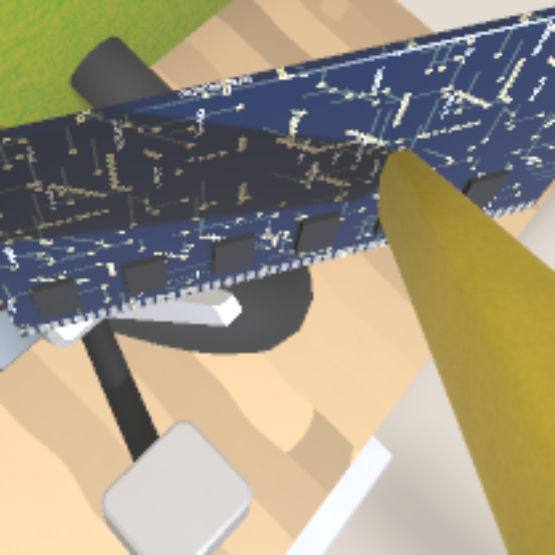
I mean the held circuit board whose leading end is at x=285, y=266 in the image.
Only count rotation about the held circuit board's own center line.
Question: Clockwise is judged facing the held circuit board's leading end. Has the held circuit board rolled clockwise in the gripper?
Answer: yes

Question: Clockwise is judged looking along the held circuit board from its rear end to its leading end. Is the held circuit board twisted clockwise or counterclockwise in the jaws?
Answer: counterclockwise
